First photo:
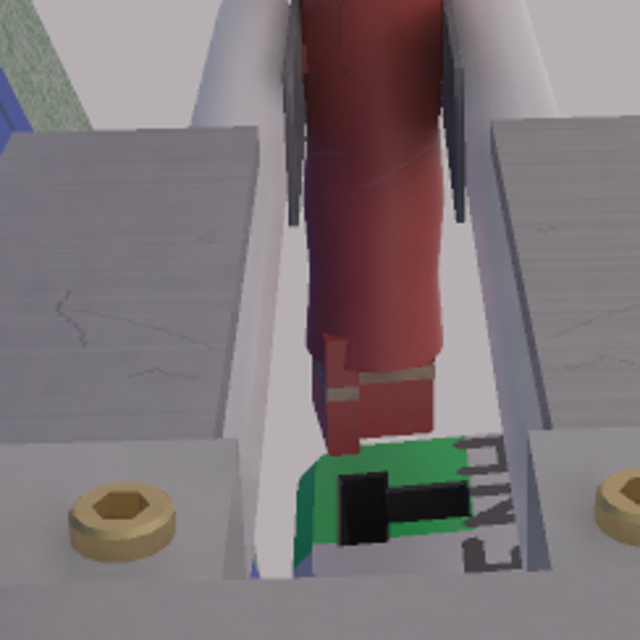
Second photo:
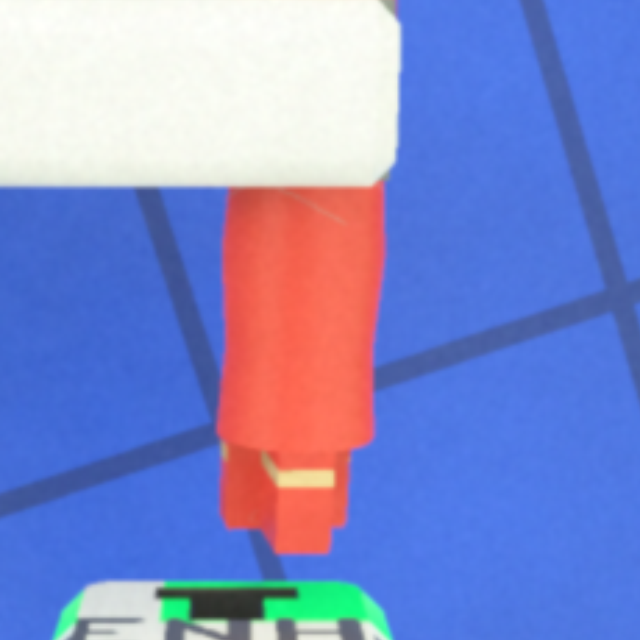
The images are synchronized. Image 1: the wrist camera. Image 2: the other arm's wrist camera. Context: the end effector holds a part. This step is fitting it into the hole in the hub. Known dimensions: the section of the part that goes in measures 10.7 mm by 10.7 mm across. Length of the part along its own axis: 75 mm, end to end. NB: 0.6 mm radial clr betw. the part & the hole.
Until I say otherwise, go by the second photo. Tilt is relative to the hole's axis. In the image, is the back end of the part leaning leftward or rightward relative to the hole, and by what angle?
Rightward, 2°
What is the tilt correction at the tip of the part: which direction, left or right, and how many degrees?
Right, 2°
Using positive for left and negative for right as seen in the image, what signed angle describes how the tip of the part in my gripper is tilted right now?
2°
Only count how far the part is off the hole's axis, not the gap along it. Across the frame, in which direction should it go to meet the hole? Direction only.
left
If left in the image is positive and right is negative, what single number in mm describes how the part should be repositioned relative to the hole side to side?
+5 mm
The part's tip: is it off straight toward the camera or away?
Away, by 5°.
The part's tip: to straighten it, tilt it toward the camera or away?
Toward, by 5°.
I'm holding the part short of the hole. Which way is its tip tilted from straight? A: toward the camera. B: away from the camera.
B
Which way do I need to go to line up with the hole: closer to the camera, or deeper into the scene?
Closer to the camera.
